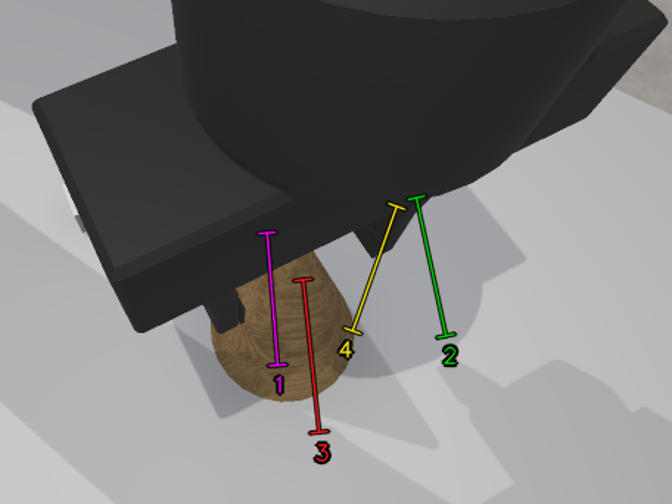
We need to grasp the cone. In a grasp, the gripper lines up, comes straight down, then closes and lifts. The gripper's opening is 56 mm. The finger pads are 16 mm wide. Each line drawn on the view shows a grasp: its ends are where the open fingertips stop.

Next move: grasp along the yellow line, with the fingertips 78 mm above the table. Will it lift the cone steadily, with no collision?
No.
